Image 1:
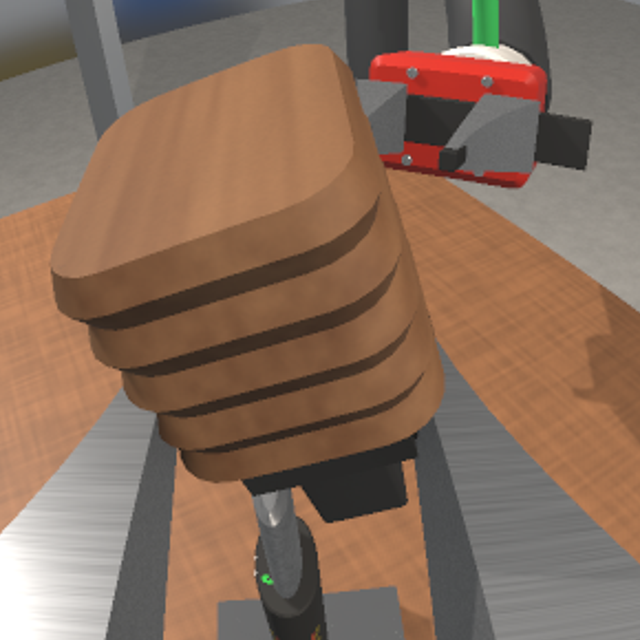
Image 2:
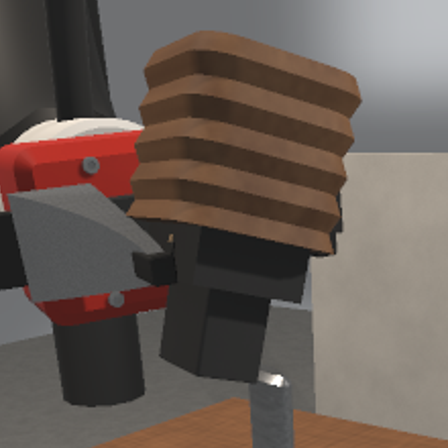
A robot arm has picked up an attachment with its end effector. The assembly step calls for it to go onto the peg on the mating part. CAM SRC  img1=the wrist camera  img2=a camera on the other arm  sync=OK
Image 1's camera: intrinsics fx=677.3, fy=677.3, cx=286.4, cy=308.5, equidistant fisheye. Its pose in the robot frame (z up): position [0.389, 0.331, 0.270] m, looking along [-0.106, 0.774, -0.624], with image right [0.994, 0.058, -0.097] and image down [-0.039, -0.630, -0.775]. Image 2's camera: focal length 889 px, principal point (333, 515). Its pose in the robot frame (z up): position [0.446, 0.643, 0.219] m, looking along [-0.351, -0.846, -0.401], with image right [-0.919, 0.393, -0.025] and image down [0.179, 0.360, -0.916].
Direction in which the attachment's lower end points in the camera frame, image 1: [0.35, 0.70, 0.63]
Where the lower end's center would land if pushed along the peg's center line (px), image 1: (359, 459)
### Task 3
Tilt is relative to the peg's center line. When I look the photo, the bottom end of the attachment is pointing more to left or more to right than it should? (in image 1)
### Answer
right
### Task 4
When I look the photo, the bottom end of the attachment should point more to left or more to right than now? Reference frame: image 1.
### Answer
left
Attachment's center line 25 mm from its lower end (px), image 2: (220, 273)
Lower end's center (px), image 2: (206, 370)
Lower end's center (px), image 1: (358, 450)
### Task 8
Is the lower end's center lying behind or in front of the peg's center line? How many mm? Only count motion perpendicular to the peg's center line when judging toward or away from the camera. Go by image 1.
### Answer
1.5 mm behind
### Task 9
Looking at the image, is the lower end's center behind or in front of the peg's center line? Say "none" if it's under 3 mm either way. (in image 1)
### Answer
none
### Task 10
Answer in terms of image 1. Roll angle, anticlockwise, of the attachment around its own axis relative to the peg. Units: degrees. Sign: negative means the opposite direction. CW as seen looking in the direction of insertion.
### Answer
-2
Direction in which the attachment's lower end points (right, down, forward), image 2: [-0.18, 0.95, 0.24]
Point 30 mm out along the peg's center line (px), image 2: (262, 256)
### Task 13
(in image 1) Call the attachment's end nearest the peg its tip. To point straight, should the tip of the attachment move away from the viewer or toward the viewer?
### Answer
toward
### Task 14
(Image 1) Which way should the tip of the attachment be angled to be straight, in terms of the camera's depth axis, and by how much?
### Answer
Toward the camera, 2°
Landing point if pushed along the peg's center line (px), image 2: (207, 381)
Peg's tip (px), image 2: (268, 369)
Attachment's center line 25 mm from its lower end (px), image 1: (319, 373)
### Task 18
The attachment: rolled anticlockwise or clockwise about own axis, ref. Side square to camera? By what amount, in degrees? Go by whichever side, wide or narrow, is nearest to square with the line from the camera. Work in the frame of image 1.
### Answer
16 degrees clockwise
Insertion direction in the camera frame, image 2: [0.02, 0.92, 0.40]
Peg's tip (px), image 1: (268, 475)
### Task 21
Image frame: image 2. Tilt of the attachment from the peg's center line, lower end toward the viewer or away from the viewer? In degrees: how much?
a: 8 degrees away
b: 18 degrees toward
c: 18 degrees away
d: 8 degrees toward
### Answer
d
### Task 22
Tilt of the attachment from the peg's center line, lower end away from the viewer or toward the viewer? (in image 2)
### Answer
Toward
